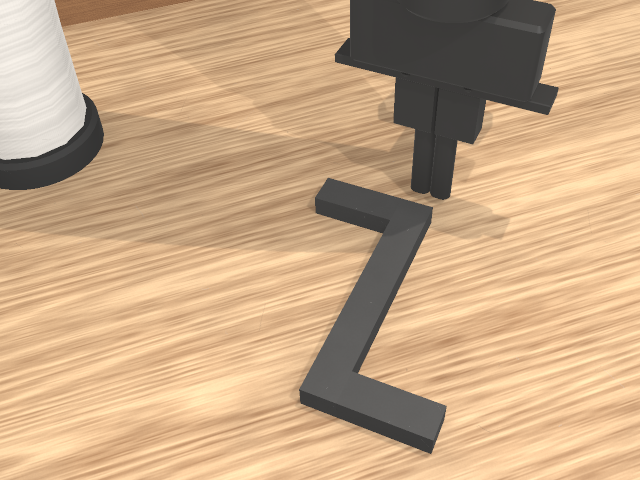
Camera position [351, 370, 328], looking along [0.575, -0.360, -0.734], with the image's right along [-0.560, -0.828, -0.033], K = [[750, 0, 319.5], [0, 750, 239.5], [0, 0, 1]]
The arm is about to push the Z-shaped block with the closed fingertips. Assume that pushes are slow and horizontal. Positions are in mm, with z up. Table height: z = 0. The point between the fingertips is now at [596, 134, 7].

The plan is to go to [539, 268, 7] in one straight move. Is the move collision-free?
No.
